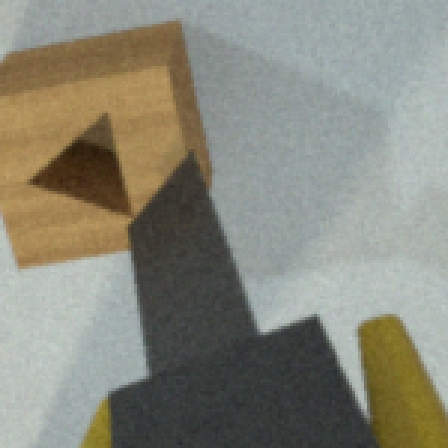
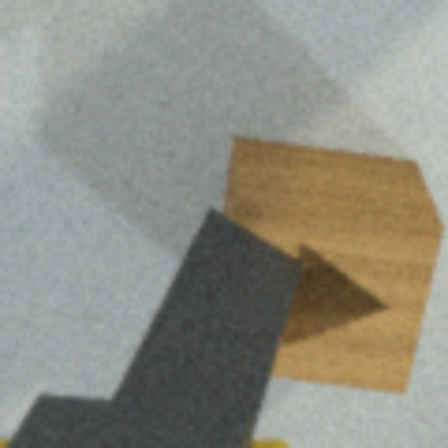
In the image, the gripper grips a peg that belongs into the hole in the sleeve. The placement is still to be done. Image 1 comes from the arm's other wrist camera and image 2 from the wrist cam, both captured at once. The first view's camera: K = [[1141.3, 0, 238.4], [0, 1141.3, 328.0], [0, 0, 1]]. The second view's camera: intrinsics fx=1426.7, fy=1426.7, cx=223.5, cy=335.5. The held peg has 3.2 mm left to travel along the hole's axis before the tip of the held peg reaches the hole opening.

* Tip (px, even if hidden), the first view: [182, 204]
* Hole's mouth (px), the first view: [89, 171]
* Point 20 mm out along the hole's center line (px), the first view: [63, 234]
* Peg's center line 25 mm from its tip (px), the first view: [205, 286]
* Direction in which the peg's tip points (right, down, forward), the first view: [-0.14, -0.43, 0.89]
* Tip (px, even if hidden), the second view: [241, 258]
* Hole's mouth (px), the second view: [324, 299]
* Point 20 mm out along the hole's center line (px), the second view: [337, 374]
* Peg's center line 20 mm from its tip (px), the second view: [214, 325]
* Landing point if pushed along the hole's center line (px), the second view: [241, 248]
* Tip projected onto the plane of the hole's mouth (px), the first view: [183, 195]
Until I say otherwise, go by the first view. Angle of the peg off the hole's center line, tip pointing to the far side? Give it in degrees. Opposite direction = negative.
+4
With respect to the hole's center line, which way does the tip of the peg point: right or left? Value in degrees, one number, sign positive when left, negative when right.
+8
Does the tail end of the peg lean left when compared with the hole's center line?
No
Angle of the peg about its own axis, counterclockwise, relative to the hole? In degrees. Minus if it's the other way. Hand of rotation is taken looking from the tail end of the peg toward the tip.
+8
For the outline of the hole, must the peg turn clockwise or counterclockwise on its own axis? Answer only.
Clockwise
